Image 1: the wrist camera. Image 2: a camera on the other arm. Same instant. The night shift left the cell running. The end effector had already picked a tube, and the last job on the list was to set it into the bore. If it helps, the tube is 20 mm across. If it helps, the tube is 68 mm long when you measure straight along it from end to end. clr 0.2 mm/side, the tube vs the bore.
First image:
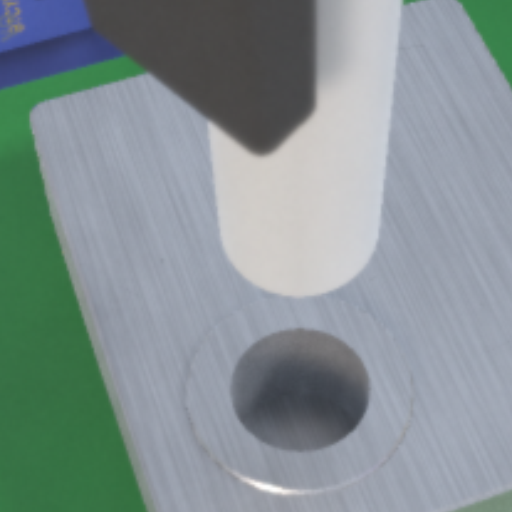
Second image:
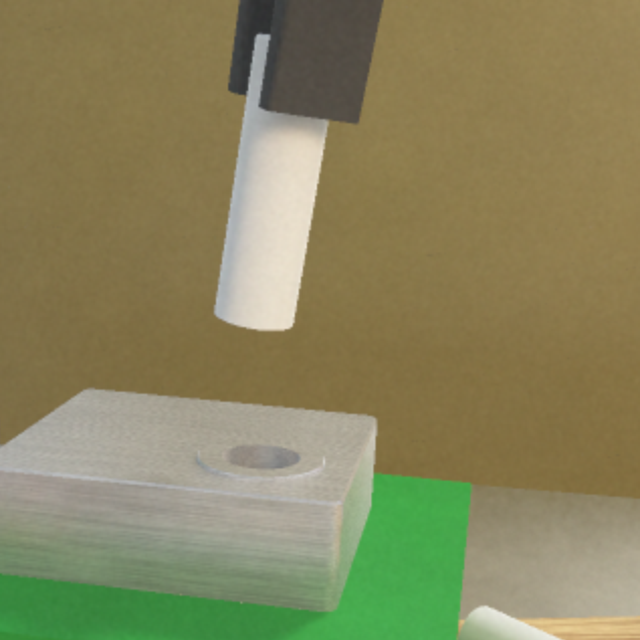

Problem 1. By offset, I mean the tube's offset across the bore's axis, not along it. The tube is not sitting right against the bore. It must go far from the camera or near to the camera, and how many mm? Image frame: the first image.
Near to the camera, by 3.8 mm.

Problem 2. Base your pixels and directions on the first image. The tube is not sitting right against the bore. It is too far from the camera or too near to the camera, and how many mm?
Too far from the camera, by 3.8 mm.

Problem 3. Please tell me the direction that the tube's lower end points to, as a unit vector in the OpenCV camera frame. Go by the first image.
[0.00, 0.50, 0.86]

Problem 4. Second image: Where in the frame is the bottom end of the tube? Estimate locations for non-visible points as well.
[253, 317]

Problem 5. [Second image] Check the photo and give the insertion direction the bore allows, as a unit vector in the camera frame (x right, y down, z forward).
[-0.06, 0.96, 0.26]

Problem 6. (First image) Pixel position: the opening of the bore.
[300, 388]

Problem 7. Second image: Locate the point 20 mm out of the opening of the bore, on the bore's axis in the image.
[264, 381]

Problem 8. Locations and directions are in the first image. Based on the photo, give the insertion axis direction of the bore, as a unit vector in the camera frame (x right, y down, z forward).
[-0.01, 0.62, 0.79]

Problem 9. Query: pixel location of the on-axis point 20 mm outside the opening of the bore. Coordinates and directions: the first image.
[301, 316]

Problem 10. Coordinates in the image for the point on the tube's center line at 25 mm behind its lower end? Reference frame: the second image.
[269, 220]

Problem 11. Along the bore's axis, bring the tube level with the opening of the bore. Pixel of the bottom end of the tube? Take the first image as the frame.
[298, 365]

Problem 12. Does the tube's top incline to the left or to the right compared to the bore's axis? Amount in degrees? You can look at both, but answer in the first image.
0°

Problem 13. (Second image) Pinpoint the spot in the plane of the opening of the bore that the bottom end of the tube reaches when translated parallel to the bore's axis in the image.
[248, 454]

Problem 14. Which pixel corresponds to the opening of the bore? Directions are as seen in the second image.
[261, 456]

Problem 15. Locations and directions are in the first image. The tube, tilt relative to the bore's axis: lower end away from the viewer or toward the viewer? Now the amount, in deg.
8° away

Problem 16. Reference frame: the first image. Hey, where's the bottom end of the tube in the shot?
[299, 223]
